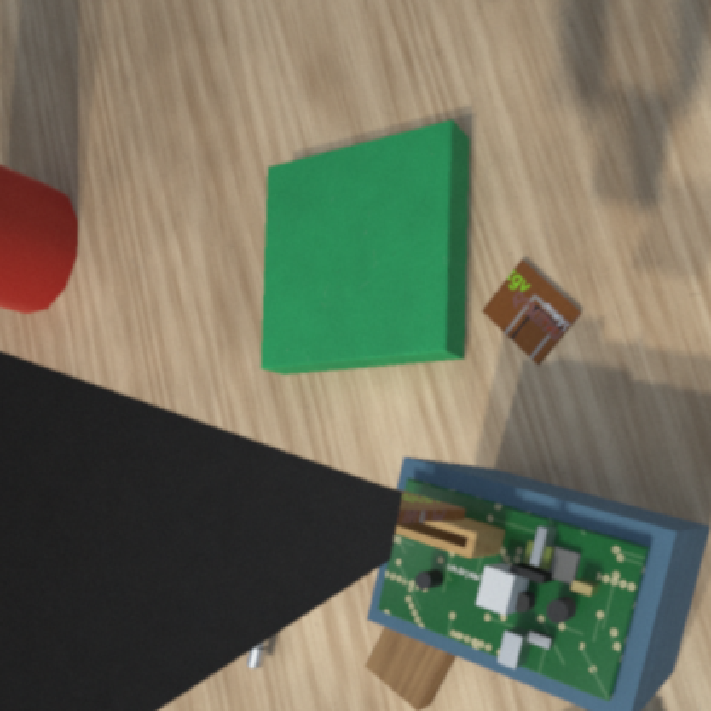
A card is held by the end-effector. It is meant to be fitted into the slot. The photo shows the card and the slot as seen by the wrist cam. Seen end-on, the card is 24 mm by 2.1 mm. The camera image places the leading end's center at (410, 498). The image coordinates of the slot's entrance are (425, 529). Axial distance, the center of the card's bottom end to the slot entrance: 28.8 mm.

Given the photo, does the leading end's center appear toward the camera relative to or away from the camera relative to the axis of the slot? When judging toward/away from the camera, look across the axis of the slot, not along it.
Toward
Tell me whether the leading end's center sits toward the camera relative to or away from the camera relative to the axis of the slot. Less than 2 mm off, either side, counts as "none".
Toward
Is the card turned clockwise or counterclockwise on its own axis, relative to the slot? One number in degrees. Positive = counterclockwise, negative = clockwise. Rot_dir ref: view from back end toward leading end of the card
0
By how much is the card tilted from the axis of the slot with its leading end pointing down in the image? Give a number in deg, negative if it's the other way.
-1
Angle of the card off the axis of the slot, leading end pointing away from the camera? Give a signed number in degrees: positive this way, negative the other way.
4
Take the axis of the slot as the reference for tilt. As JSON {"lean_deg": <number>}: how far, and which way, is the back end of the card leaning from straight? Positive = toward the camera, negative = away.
{"lean_deg": 4}
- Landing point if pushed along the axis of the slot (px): (488, 501)
